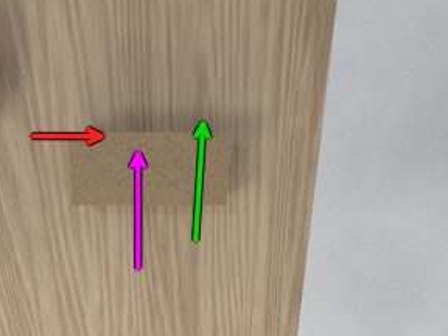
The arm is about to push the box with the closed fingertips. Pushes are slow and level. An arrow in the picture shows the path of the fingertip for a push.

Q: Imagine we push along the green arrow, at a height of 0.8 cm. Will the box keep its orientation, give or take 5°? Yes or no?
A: No
